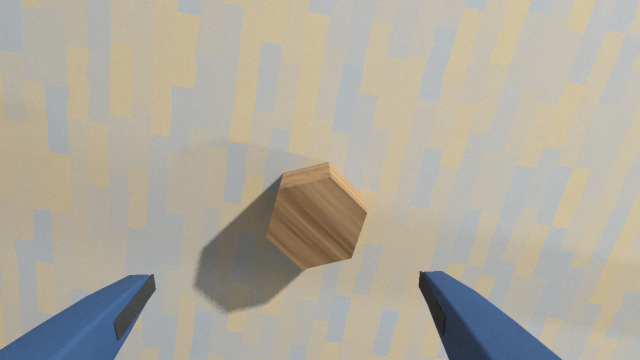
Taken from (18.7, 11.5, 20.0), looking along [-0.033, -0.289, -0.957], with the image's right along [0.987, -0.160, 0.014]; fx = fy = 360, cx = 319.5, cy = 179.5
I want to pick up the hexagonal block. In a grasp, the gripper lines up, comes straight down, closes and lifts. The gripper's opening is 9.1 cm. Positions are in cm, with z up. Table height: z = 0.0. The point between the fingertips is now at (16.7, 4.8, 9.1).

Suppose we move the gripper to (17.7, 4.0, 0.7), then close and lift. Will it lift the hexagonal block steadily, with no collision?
Yes

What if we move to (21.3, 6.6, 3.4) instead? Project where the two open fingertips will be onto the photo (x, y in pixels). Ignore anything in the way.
(288, 167) and (478, 165)

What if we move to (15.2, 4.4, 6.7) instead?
(146, 263) and (367, 260)

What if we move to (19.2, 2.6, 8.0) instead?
(245, 305) and (479, 302)
